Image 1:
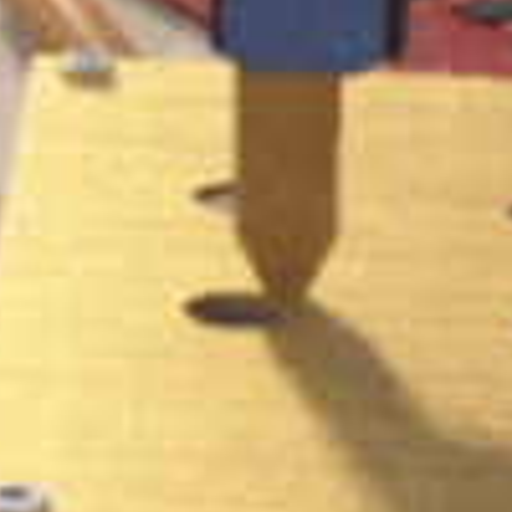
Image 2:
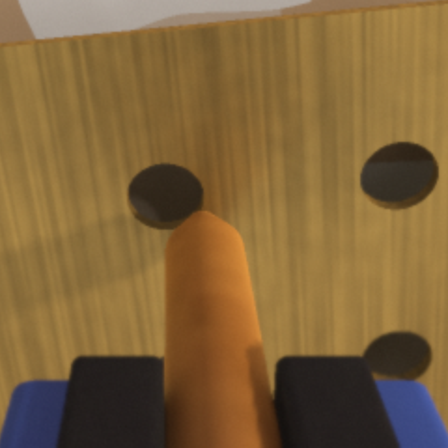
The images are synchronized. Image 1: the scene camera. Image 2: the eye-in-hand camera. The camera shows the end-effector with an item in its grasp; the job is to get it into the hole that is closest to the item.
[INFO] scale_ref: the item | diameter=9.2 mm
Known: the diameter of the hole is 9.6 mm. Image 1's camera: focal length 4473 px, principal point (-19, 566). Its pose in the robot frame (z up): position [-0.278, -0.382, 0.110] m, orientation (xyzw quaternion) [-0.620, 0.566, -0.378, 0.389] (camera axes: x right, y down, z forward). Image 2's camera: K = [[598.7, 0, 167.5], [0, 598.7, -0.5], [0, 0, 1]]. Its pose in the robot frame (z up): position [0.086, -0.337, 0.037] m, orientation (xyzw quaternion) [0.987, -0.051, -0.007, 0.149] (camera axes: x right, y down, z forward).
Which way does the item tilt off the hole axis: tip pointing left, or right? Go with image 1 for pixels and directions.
Right
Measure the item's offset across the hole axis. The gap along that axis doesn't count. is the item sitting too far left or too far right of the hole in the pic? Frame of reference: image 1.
too far right
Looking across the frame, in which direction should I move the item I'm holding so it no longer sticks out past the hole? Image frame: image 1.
To the left.
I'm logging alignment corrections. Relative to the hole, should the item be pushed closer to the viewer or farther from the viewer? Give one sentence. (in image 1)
It should be pushed closer to the viewer.
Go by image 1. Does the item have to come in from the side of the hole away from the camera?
Yes
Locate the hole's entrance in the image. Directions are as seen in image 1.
(237, 310)
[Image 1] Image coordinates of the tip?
(286, 293)
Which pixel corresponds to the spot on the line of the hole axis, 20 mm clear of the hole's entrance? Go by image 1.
(250, 87)
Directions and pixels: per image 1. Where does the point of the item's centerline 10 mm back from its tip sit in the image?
(287, 183)
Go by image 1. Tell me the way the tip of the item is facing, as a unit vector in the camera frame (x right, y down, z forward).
[0.02, 0.91, 0.40]
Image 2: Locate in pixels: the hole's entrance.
(165, 197)
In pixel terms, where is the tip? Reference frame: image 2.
(202, 223)
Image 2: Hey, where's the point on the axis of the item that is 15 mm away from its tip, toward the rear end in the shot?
(210, 314)
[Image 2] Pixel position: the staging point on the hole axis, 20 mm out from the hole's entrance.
(164, 330)
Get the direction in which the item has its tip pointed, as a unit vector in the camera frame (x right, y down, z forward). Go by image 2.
[0.00, -0.25, 0.97]
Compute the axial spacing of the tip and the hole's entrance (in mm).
0
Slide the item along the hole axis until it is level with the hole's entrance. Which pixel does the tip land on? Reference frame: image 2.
(202, 222)
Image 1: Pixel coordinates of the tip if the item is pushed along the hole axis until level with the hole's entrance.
(286, 295)
